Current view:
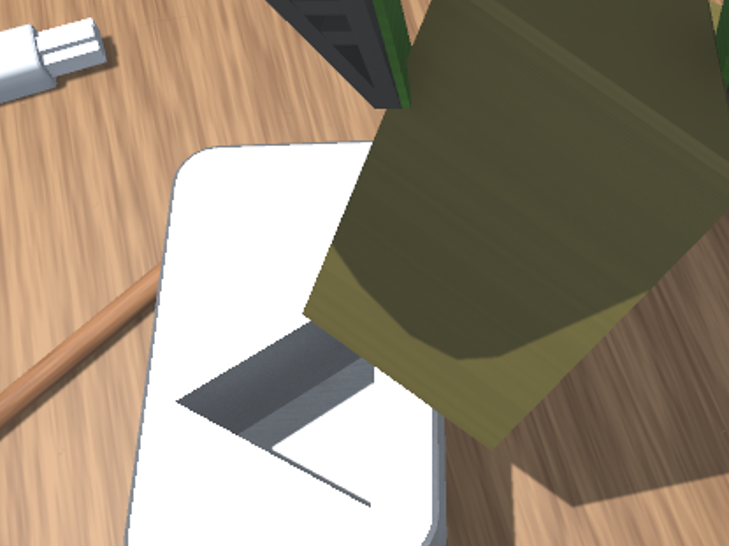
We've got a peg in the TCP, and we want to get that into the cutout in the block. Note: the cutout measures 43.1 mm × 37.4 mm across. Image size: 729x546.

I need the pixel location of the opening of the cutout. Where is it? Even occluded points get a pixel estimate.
[308, 392]
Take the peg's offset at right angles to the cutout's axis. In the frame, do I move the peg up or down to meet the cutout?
down
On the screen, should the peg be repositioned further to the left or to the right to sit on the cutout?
It should be repositioned further to the left.
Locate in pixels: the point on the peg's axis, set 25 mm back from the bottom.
[469, 274]
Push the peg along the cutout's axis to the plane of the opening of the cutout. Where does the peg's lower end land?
[431, 345]
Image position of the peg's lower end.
[430, 334]
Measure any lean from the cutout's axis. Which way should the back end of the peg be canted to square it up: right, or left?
It should be canted left.
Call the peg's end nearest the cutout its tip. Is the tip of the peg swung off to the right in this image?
No.
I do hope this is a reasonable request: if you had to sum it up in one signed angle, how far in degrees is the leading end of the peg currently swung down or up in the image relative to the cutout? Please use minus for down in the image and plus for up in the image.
-10°
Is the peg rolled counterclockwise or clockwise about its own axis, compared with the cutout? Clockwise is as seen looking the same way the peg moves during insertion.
Clockwise
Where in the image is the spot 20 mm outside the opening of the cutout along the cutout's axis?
[290, 367]
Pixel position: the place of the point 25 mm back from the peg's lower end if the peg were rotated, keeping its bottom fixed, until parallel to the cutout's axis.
[423, 293]
